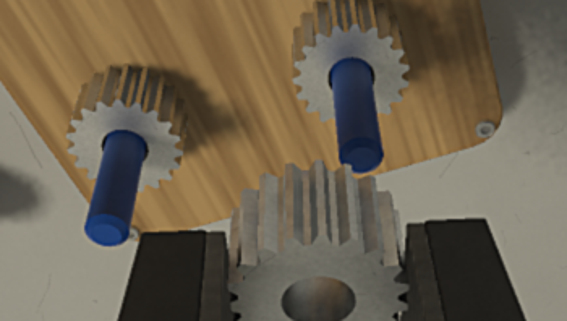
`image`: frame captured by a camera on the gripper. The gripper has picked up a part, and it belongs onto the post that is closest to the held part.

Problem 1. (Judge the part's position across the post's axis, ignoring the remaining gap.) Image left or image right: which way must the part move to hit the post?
Image right
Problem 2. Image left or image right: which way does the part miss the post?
Image left
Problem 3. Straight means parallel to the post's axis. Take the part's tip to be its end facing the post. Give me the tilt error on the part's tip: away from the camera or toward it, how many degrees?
Toward the camera, 1.8°
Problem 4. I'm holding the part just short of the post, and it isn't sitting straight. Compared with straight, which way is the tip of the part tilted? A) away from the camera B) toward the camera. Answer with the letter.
B
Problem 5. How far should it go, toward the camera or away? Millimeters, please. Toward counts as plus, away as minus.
-13.0 mm
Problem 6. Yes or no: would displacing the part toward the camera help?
No
